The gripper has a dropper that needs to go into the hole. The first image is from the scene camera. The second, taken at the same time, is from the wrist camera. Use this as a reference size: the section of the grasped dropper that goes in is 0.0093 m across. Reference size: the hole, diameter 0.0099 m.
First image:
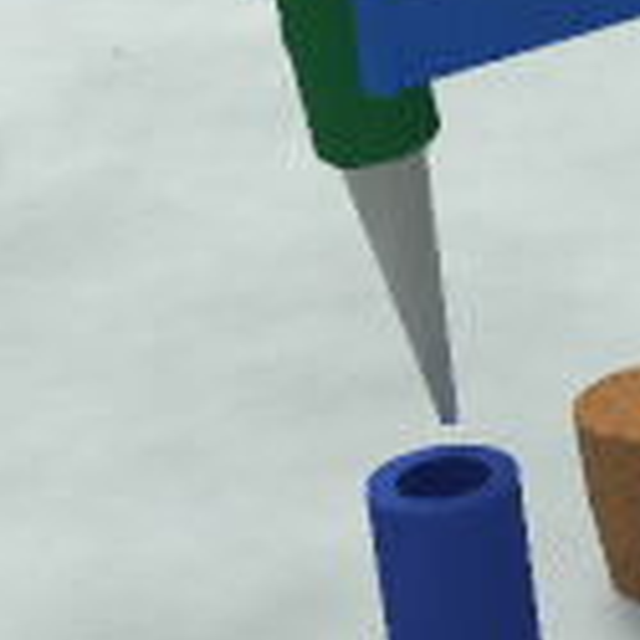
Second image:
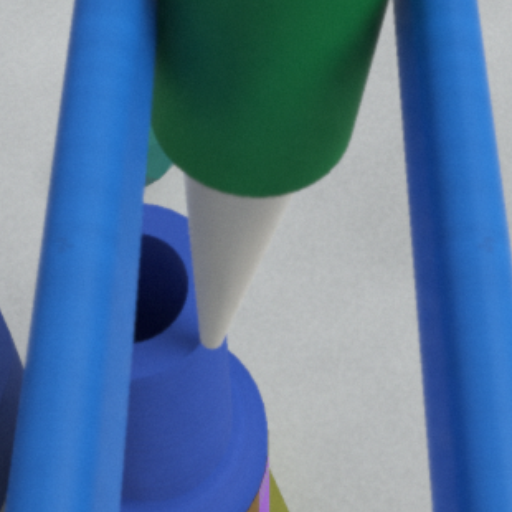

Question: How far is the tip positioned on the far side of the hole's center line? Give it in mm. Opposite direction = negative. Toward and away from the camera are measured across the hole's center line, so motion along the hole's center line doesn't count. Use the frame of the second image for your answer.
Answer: -6.5
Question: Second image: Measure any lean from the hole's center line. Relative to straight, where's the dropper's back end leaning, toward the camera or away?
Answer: It's leaning away from the camera.
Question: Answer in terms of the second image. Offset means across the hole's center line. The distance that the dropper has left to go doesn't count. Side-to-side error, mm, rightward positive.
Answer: 6.0 mm
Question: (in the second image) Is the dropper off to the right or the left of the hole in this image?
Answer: The right
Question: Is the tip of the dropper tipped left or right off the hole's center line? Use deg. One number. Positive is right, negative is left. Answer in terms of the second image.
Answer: -7
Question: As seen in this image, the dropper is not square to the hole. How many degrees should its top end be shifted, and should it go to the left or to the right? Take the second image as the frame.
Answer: 7 degrees, to the left
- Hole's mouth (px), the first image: (442, 478)
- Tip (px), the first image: (450, 422)
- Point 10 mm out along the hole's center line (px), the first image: (429, 388)
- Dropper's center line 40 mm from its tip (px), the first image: (357, 57)
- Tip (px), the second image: (211, 337)
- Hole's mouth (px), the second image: (130, 286)
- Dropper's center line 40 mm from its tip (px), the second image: (267, 18)
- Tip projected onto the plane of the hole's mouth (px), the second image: (212, 348)
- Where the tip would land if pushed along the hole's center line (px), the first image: (452, 440)
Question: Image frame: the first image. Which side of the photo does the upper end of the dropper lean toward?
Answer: The left.
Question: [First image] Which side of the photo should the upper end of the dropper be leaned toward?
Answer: The right.
